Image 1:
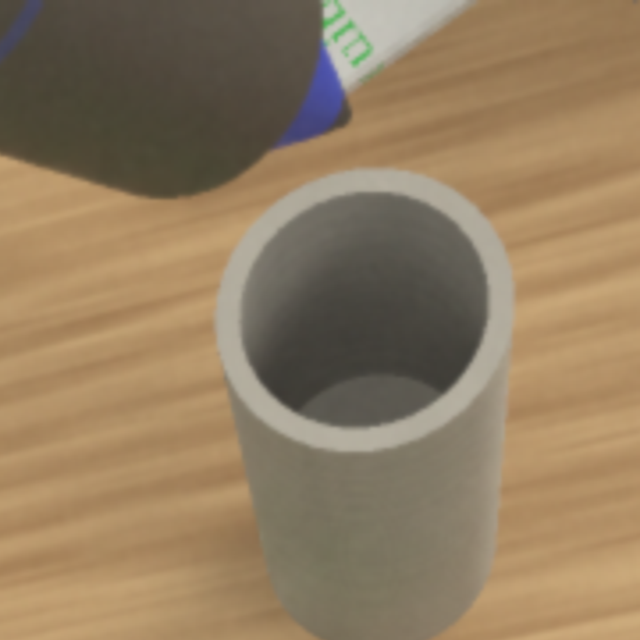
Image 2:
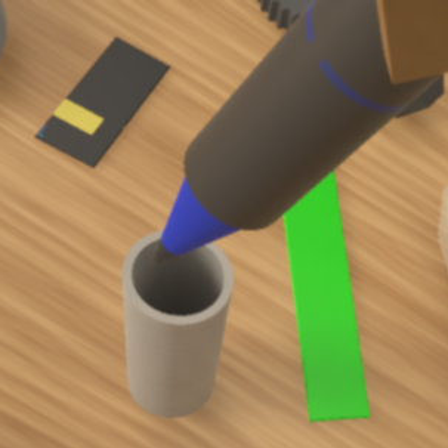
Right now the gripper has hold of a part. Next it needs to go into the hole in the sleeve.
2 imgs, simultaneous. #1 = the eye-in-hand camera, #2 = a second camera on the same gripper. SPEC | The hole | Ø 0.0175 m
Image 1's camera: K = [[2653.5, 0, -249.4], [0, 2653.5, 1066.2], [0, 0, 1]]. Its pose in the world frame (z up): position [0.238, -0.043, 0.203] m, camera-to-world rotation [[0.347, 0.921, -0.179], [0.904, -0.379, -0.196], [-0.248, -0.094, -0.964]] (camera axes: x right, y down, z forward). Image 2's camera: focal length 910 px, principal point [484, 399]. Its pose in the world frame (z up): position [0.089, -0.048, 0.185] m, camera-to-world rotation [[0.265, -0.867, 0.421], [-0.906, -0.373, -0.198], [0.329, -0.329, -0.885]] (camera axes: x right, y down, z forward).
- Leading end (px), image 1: [339, 115]
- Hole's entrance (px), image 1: [362, 309]
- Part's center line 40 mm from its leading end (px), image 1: [108, 10]
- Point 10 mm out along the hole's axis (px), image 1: [359, 255]
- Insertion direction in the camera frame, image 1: [0.25, 0.09, 0.96]
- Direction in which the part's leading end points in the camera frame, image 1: [0.49, -0.17, 0.85]
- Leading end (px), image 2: [158, 259]
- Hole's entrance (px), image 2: [178, 275]
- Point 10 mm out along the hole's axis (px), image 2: [180, 252]
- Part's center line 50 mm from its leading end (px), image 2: [302, 113]
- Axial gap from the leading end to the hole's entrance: 17.1 mm
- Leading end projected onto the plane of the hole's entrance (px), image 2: [157, 300]
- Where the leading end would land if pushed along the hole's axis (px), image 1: [347, 220]
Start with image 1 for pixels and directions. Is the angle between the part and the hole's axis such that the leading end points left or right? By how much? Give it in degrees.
Right, 16°
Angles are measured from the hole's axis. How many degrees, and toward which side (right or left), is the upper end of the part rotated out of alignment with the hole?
16° to the left
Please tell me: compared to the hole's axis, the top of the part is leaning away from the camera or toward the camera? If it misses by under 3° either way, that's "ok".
Toward
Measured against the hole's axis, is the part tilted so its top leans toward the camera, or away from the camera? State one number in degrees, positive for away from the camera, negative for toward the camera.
-14
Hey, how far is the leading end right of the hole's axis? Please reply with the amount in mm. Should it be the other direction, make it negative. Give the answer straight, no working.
-0.6
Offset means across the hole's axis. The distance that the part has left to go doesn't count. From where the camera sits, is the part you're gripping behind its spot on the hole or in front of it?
Behind
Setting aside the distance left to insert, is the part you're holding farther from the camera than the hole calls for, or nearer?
Farther
